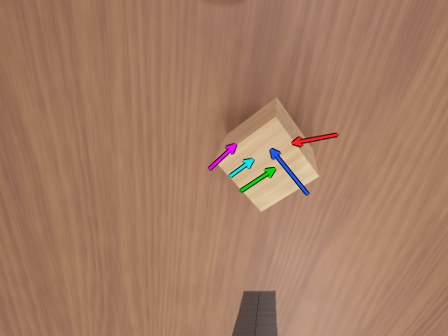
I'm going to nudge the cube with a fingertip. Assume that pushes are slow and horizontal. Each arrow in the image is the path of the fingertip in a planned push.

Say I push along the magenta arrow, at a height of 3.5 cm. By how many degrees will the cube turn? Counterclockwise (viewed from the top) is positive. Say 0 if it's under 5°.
-25
